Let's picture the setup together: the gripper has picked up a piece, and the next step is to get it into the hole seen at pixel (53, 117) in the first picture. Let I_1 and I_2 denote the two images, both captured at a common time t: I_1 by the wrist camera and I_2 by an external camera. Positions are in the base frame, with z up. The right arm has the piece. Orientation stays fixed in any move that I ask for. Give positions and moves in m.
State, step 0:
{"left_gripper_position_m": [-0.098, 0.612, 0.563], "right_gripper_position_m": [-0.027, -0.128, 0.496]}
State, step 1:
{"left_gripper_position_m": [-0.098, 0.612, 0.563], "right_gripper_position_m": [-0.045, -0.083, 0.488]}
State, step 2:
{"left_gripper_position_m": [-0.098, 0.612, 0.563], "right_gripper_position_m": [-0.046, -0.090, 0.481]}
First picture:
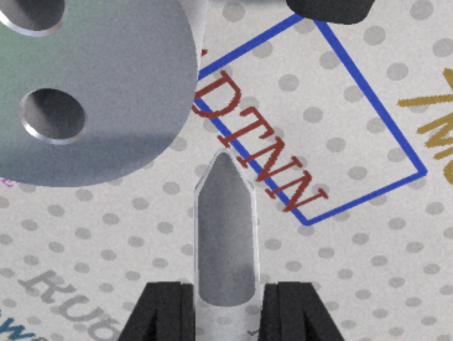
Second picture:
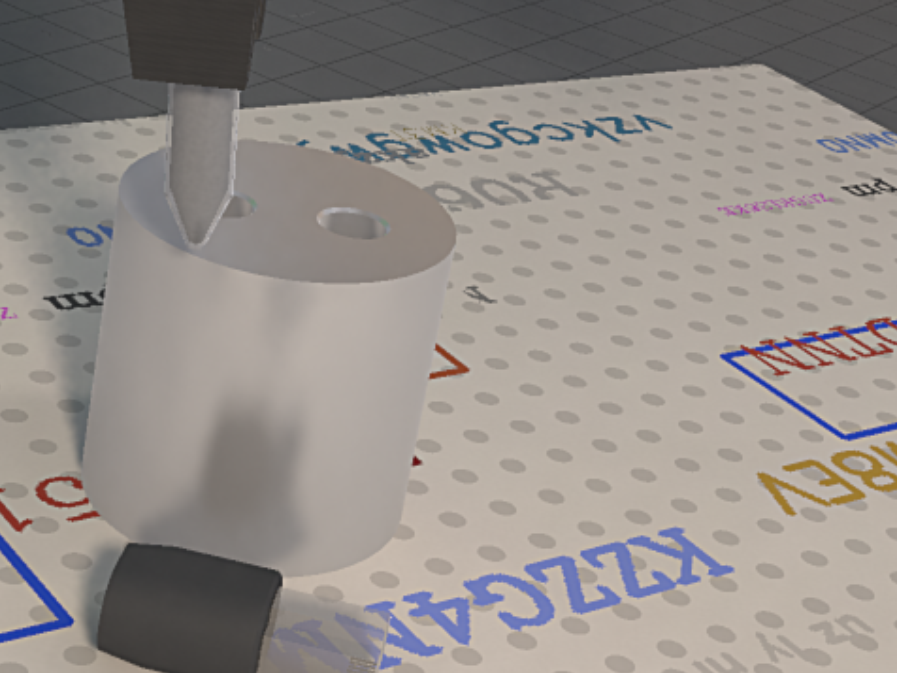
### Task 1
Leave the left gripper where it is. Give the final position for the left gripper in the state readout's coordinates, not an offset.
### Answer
[-0.098, 0.612, 0.563]

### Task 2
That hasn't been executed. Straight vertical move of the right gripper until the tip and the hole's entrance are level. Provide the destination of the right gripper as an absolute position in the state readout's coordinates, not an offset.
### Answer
[-0.046, -0.090, 0.476]
